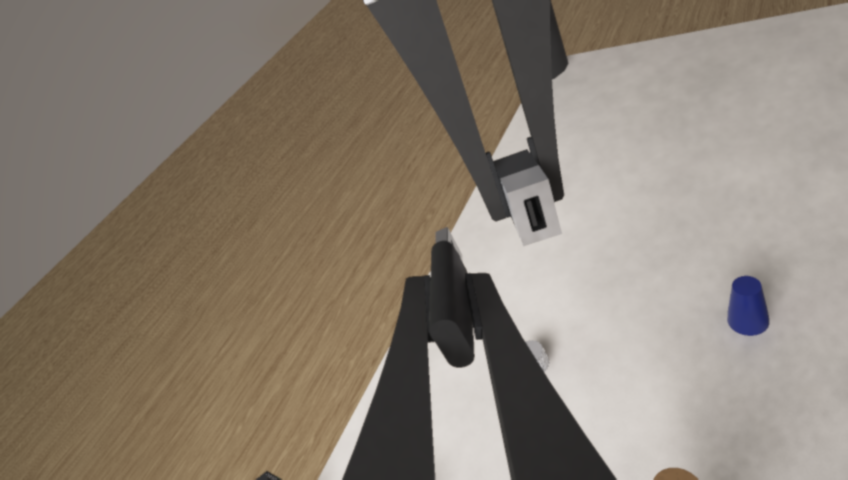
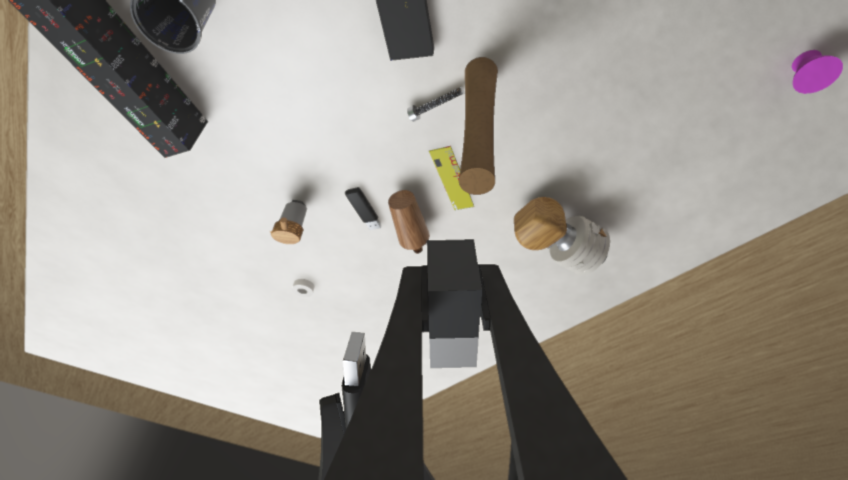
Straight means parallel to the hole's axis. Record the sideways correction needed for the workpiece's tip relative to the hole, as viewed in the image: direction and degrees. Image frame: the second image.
Left, 3.2°
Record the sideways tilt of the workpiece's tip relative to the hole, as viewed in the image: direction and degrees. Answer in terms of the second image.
Right, 3.2°
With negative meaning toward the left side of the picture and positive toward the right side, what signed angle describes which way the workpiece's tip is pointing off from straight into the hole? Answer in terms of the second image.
+3.2°
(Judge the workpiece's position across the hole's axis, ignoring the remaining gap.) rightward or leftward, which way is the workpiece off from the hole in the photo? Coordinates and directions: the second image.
leftward
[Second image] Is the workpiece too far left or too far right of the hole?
left
